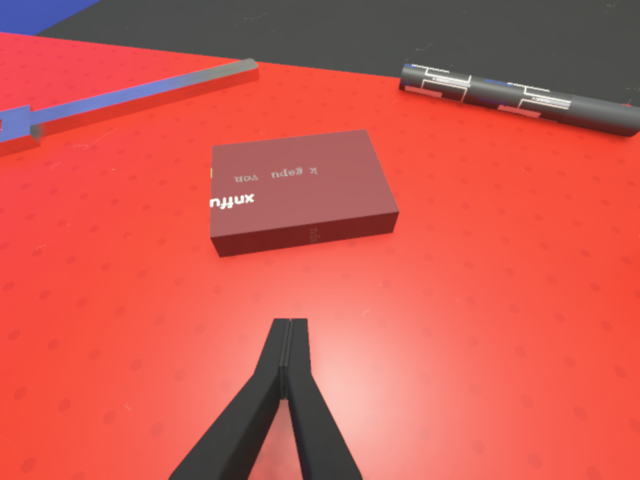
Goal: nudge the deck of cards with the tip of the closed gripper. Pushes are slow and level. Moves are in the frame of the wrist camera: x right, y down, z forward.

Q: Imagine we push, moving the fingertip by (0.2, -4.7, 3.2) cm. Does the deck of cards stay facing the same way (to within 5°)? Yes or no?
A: Yes

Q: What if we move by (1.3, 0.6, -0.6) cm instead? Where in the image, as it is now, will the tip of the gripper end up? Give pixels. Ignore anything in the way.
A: (328, 355)

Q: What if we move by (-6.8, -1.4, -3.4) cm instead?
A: (7, 315)
